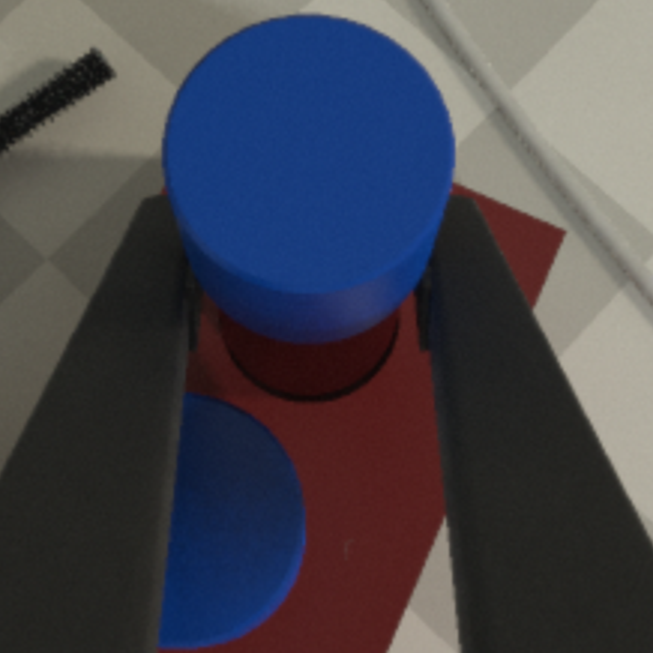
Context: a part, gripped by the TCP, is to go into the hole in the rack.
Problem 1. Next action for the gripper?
It's lined up and straight, so push it straight in.

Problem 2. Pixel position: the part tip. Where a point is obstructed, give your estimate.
[308, 310]

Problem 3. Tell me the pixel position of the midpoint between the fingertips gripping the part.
[308, 219]

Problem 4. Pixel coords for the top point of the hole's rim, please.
[309, 225]

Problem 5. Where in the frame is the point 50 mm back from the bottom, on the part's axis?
[308, 195]

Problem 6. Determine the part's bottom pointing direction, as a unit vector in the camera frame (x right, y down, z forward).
[0.00, 0.27, 0.96]

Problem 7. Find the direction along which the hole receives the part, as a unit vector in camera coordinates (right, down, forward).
[0.00, 0.27, 0.96]

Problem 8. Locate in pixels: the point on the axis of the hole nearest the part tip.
[309, 311]
